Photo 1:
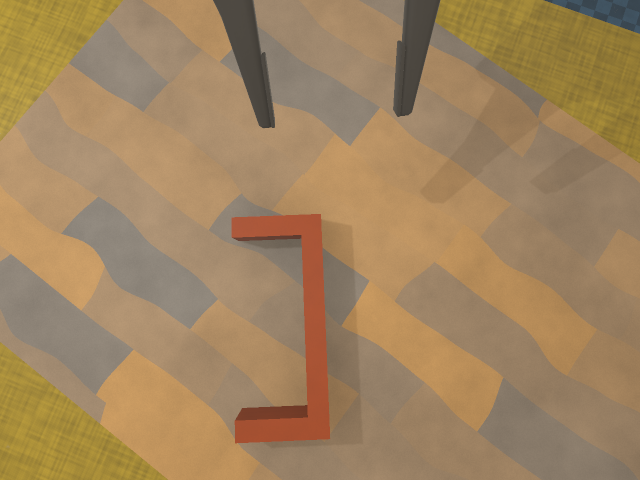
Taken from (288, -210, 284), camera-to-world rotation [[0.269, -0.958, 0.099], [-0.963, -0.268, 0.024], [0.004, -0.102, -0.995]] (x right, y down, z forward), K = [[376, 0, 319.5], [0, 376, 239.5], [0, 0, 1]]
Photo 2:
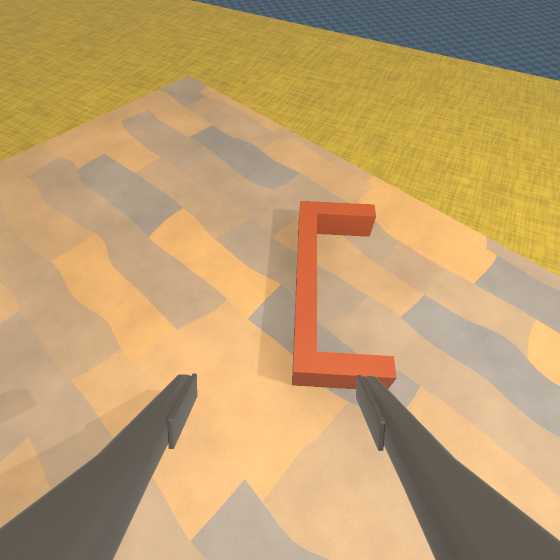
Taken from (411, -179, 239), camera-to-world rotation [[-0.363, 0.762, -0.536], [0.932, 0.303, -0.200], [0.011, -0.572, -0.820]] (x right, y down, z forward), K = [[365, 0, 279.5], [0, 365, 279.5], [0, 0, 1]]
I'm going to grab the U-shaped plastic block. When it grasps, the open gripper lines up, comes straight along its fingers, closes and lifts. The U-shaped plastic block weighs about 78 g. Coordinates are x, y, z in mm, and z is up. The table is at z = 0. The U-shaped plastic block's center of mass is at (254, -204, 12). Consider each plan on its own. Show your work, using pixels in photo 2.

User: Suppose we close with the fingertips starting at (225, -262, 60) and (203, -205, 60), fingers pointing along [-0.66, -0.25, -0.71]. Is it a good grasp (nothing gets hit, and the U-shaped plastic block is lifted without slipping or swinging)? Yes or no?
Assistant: Open fingertips: (264, 190) and (348, 191)
Their height above the table: 60 mm
Way in: clear.
Between the pads: nothing. They close 45 mm to the side of it.
Answer: No

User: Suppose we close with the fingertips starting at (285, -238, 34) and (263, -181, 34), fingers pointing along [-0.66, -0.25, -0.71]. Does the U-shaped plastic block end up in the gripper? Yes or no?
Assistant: Open fingertips: (263, 284) and (353, 285)
Their height above the table: 34 mm
Way in: clear.
Between the pads: nothing. They close 8 mm short of it.
Answer: No

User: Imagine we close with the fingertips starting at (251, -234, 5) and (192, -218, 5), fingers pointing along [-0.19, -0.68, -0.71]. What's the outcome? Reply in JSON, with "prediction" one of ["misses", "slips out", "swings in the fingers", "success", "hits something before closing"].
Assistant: Open fingertips: (285, 274) and (326, 228)
Their height above the table: 5 mm
Way in: a finger hits the U-shaped plastic block at (313, 276).
Answer: {"prediction": "hits something before closing"}

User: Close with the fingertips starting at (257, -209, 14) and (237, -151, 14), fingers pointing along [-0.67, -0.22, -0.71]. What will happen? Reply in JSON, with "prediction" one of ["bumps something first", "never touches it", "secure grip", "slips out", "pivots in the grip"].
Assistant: Open fingertips: (314, 282) and (396, 286)
Their height above the table: 14 mm
Way in: a finger hits the U-shaped plastic block at (313, 294).
Answer: {"prediction": "bumps something first"}

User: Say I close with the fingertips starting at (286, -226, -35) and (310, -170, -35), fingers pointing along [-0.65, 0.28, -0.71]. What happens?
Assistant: Open fingertips: (278, 336) and (335, 388)
Their height above the table: -35 mm
Way in: a finger hits the table at (236, 351).
Answer: A finger hits the table on the way in.
